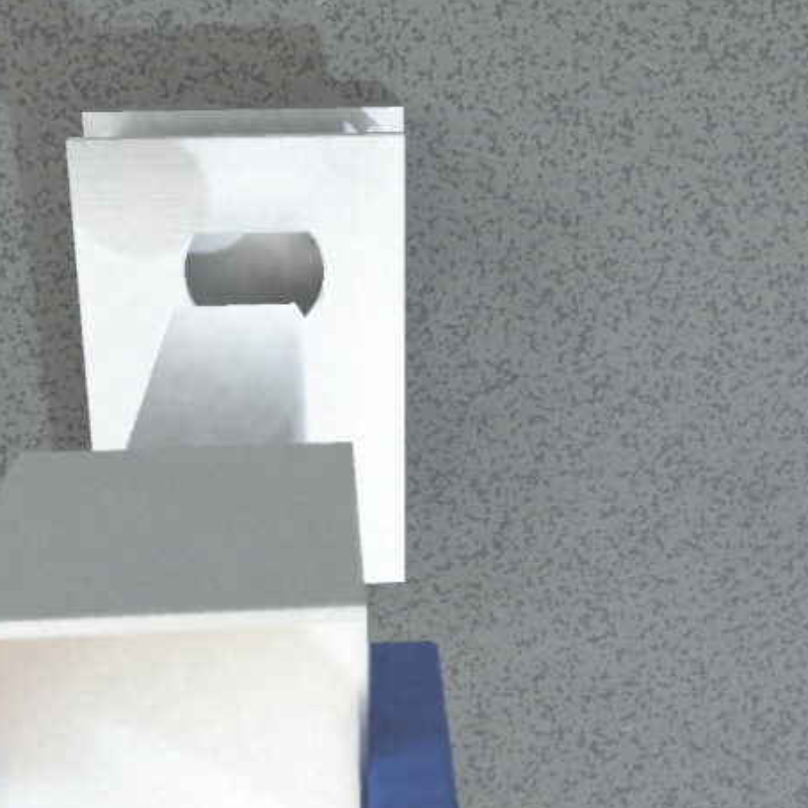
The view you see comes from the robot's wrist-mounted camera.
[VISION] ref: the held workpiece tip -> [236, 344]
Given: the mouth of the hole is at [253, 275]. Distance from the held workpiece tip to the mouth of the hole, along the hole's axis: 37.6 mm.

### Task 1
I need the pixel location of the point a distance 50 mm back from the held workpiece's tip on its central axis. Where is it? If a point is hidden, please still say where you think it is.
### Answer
[215, 471]
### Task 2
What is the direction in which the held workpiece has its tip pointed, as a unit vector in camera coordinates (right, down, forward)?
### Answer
[-0.06, -0.27, 0.96]
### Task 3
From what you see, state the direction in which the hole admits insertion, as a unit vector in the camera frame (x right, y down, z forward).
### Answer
[-0.05, -0.27, 0.96]
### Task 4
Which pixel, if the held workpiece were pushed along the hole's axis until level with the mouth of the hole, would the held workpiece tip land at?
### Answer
[247, 282]
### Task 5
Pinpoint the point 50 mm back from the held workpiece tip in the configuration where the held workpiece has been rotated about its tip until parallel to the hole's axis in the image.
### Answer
[212, 469]
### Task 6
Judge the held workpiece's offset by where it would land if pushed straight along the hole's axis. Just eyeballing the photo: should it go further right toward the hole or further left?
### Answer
It should go further right.
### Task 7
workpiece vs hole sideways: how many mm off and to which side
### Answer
1.1 mm, left
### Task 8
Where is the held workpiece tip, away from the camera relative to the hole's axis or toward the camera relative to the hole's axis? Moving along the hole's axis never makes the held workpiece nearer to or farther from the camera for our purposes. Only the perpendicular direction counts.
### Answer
Away
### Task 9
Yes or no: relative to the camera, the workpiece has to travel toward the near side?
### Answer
Yes
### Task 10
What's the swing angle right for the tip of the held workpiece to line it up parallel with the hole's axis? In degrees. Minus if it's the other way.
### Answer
1
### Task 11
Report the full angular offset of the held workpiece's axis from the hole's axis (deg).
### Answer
1°
